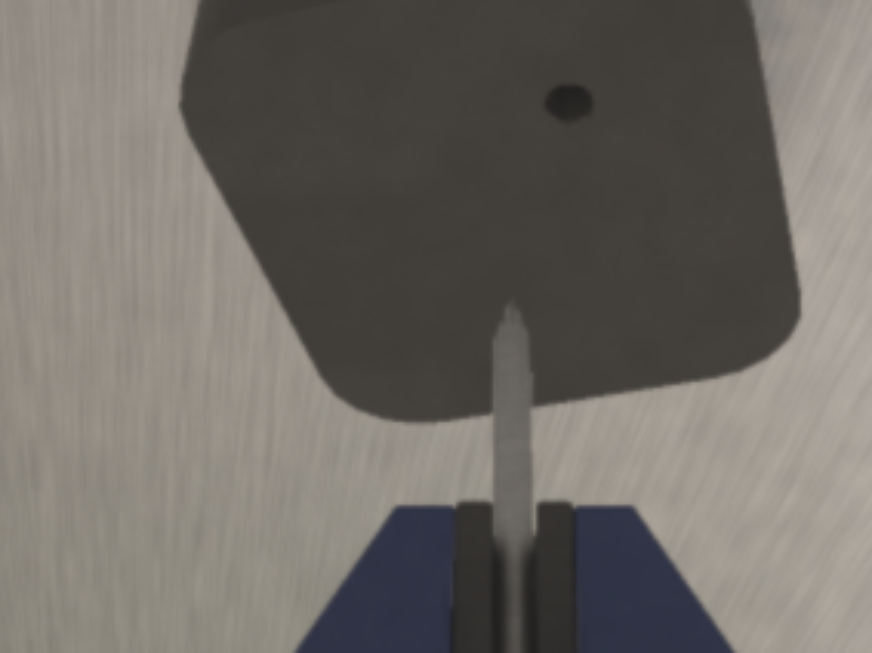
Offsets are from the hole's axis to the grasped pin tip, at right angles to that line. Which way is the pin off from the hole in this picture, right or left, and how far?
Left, 5.0 mm
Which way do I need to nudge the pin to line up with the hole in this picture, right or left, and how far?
Right, 5.0 mm
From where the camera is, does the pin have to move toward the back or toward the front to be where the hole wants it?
back
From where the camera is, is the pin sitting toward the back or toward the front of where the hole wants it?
front
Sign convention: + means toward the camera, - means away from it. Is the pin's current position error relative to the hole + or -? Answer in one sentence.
The error is +.
